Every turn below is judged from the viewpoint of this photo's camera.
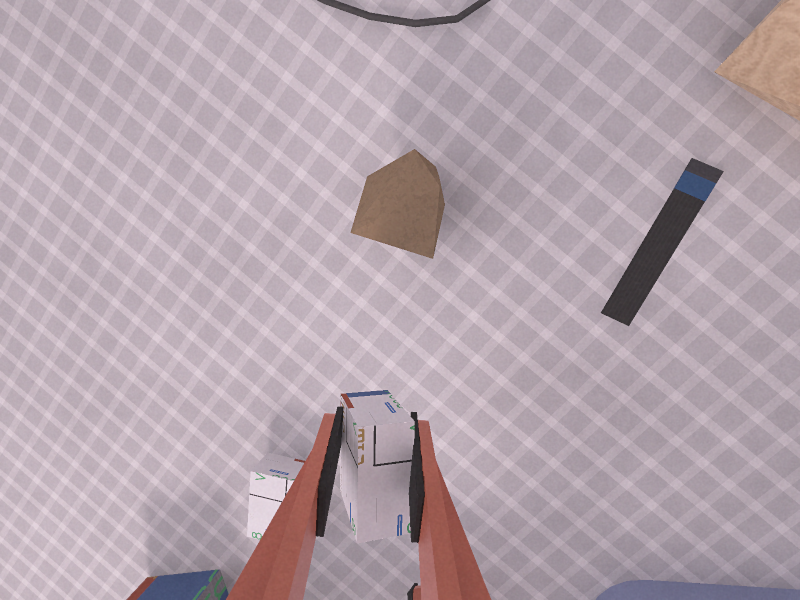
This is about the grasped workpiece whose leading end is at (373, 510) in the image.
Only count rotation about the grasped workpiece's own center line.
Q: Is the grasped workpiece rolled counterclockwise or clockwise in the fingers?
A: counterclockwise

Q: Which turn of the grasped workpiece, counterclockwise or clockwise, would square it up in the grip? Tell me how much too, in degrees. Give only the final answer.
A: clockwise, 16°
